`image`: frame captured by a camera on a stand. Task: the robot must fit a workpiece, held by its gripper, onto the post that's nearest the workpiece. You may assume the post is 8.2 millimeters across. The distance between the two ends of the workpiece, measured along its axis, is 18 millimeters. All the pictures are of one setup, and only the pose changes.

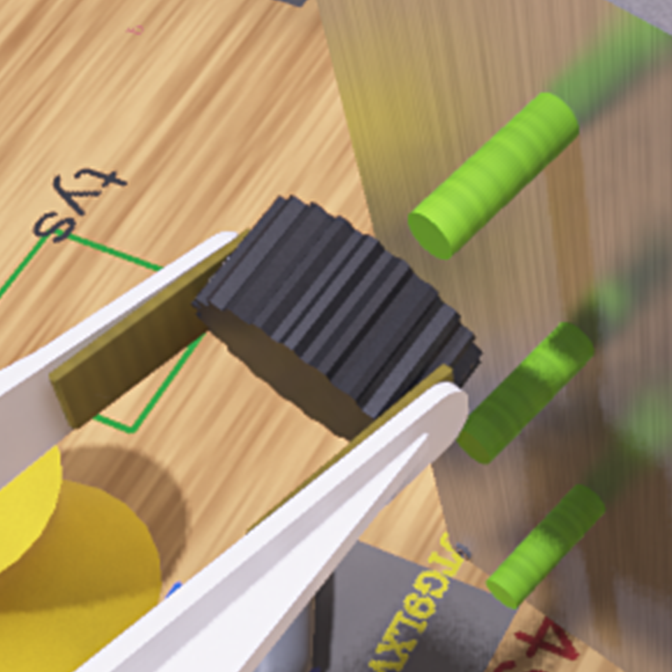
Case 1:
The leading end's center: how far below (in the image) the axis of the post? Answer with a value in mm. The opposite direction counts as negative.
-0.1
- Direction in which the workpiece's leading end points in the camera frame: [0.57, -0.80, 0.20]

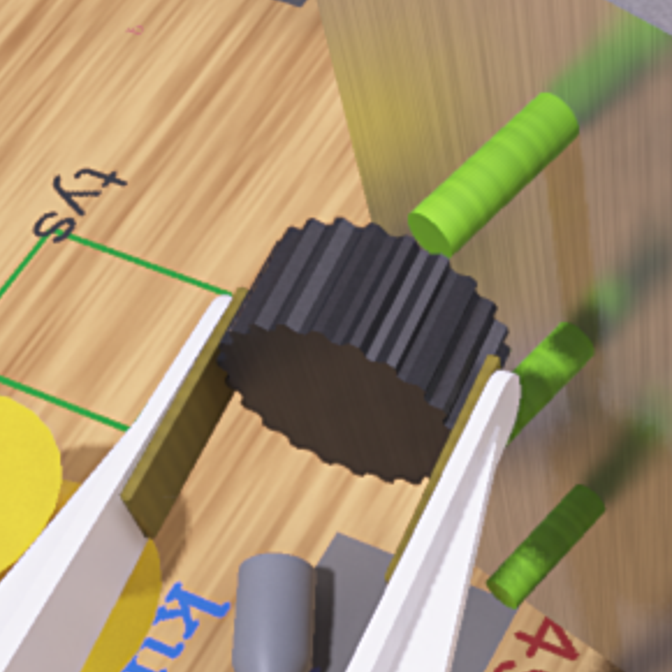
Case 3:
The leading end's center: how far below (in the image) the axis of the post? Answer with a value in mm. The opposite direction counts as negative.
3.3
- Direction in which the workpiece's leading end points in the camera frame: [0.34, -0.84, 0.43]

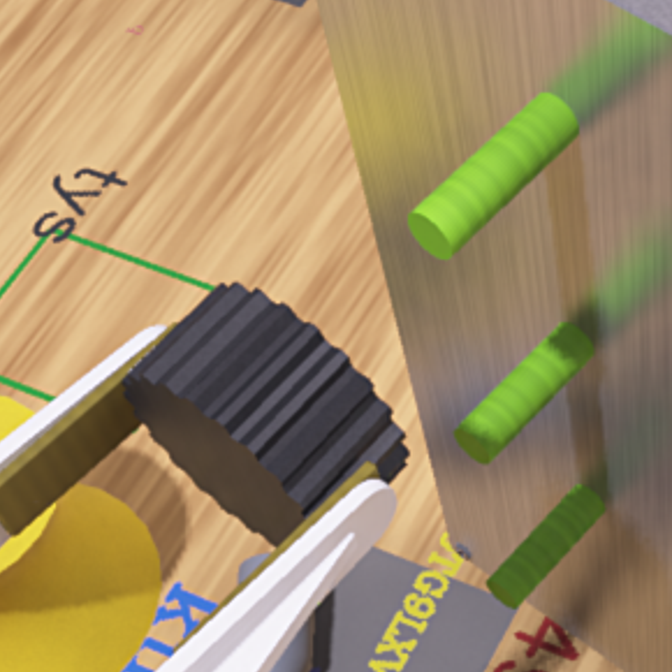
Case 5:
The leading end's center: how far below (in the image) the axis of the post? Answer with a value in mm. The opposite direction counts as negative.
3.0
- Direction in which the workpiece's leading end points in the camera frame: [0.60, -0.72, 0.35]

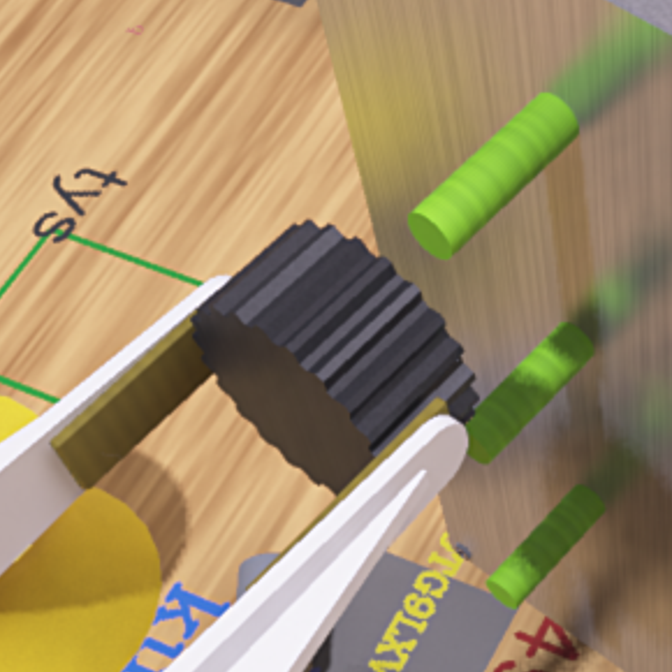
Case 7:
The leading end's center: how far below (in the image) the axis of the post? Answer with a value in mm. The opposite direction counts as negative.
4.1
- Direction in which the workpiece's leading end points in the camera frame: [0.62, -0.69, 0.38]

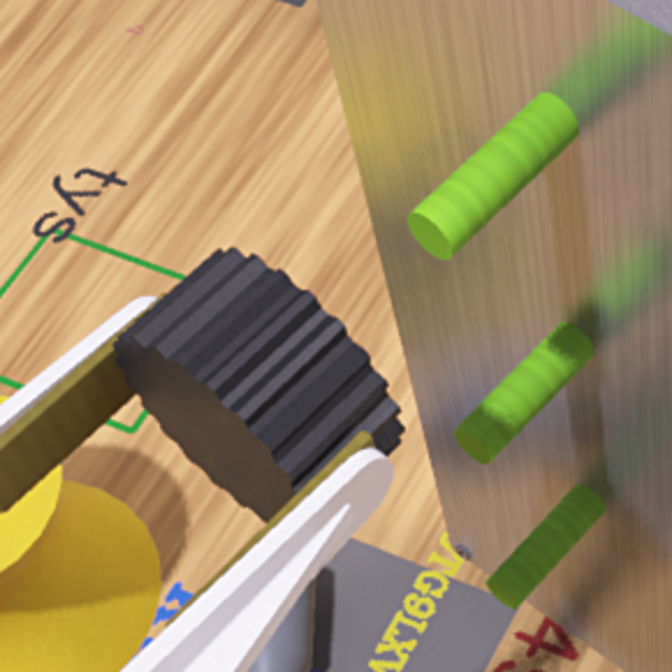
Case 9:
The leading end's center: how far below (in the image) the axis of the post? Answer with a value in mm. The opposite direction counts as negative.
0.0
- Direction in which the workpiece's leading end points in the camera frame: [0.63, -0.69, 0.36]

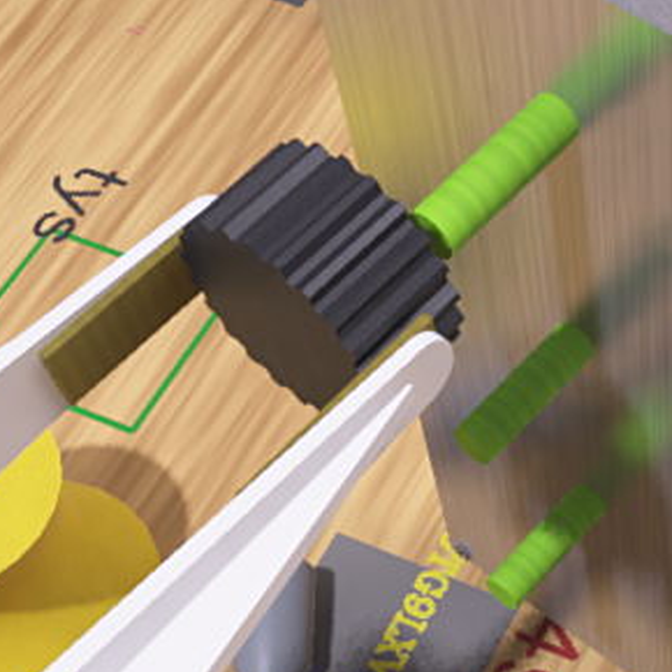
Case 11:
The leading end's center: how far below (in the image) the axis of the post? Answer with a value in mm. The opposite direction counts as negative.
-4.8
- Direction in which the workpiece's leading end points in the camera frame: [0.63, -0.69, 0.36]

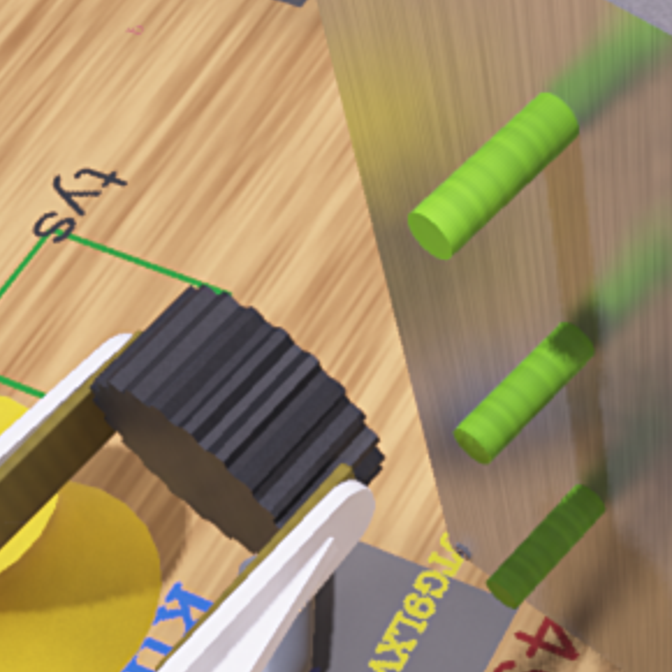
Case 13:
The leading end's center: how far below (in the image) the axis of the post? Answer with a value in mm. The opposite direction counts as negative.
0.9
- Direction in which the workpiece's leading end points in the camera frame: [0.60, -0.73, 0.33]

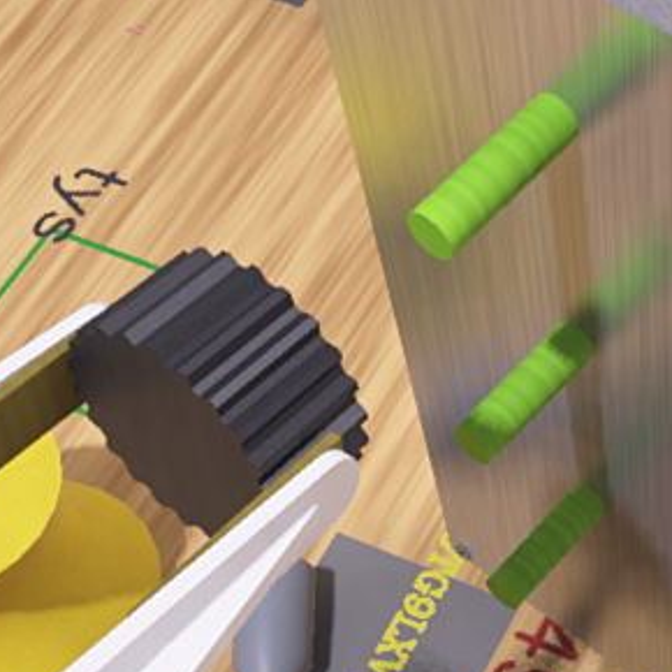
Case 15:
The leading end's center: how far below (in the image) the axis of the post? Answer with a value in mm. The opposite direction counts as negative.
-2.5
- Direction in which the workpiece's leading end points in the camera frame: [0.58, -0.63, 0.51]
